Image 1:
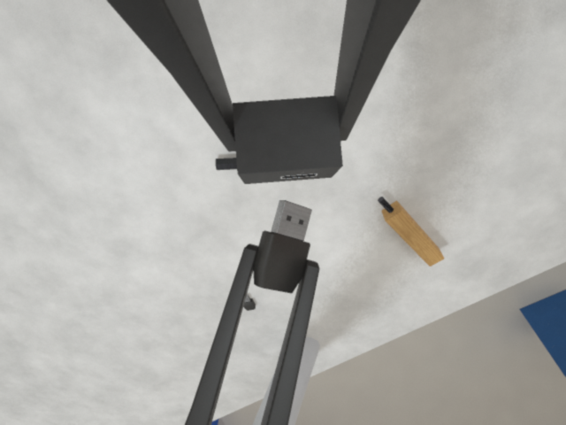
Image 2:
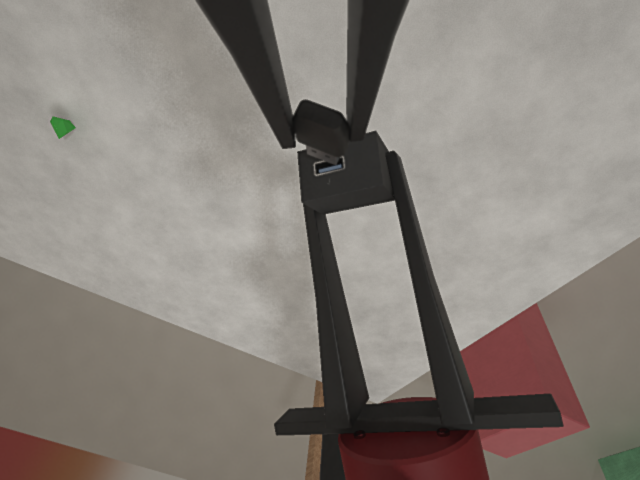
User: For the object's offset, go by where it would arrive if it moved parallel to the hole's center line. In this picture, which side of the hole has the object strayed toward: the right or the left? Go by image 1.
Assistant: It has strayed toward the left.
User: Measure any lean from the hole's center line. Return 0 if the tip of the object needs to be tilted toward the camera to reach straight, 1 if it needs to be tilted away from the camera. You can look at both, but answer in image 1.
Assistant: 0
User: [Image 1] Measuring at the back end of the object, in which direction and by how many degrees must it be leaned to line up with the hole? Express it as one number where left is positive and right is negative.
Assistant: -20°
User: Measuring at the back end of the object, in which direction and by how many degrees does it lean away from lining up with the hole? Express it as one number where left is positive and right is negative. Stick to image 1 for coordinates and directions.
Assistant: +20°
